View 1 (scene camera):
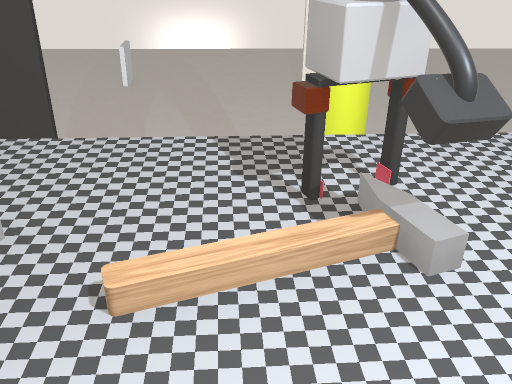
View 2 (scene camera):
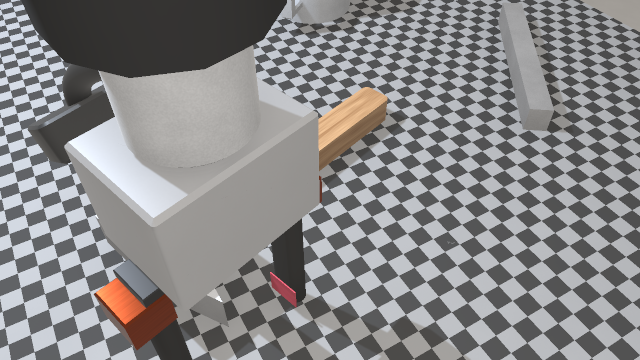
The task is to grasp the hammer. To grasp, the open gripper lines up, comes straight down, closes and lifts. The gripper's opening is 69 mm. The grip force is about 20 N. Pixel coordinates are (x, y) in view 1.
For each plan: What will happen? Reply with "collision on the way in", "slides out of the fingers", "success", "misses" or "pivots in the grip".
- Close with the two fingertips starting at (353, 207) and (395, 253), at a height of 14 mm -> success
